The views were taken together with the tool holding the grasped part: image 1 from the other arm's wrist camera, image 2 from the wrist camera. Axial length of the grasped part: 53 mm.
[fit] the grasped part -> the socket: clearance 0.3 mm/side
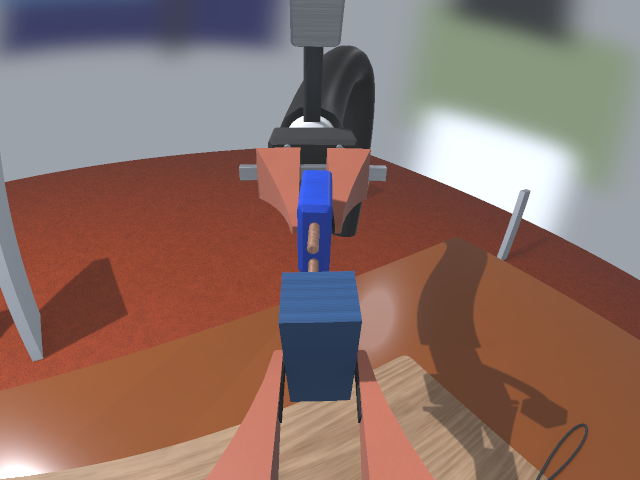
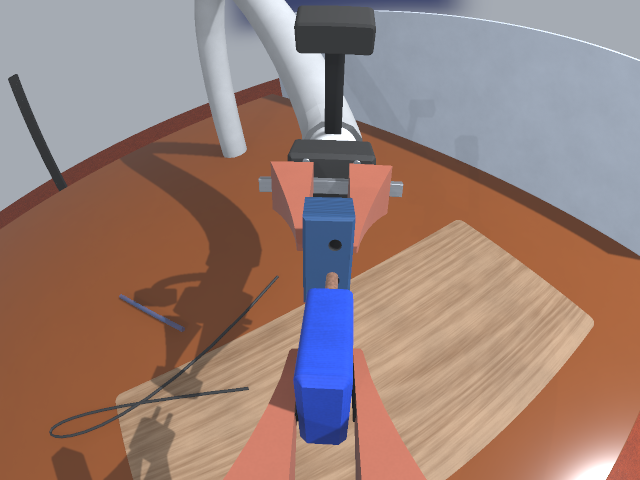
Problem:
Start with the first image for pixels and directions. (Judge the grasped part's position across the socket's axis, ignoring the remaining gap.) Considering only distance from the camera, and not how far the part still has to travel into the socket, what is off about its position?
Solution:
It is too close to the camera

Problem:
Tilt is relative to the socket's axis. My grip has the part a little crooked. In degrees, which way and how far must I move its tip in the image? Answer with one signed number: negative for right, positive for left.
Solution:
-3°

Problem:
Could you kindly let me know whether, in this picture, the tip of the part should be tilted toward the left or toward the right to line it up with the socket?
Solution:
The tip should be tilted toward the right.

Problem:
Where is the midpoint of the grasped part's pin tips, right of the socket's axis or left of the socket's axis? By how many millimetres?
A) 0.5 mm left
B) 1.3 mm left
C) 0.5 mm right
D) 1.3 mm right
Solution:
D

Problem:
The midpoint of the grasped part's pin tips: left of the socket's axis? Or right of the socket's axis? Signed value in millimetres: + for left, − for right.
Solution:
-1.3
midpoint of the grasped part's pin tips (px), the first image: (312, 269)
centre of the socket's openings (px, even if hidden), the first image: (309, 316)
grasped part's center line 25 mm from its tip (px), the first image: (314, 232)
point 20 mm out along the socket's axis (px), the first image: (309, 277)
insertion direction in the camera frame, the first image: [0.03, 0.60, -0.80]
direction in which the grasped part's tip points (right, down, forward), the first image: [-0.02, 0.60, -0.80]
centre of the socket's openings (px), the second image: (334, 263)
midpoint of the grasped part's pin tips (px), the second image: (331, 295)
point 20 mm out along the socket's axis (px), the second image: (335, 293)
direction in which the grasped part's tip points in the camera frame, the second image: [0.07, -0.52, 0.85]
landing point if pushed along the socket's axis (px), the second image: (331, 261)
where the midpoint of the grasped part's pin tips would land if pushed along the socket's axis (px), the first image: (313, 314)
